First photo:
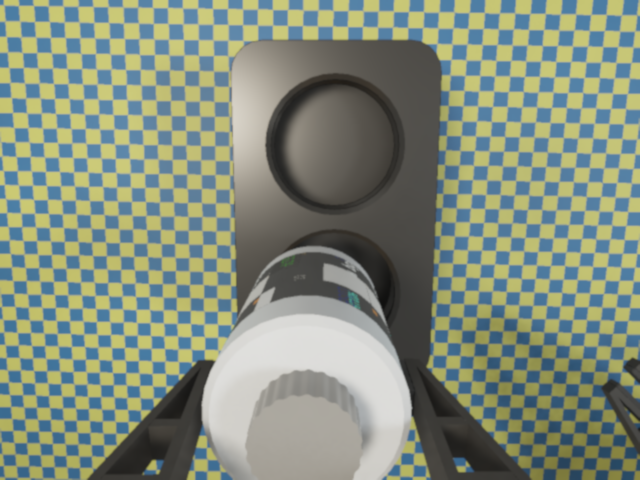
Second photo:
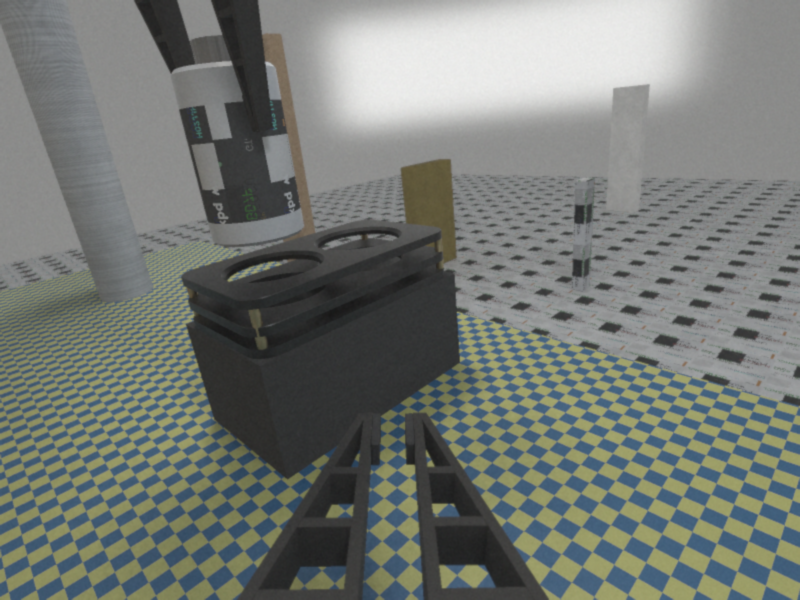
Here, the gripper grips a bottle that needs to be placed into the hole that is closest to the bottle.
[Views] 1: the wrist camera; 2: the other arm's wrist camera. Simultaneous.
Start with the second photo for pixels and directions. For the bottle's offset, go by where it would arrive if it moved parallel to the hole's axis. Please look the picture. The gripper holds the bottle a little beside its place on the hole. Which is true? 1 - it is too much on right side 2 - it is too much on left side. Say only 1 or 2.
2
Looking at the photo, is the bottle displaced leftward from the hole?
Yes
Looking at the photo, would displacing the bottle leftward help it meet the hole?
No
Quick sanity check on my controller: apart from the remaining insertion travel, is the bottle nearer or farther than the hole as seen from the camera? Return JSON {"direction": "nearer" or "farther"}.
{"direction": "farther"}
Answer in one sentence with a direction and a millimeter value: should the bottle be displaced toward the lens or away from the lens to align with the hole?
It should be displaced 7.0 mm toward the lens.
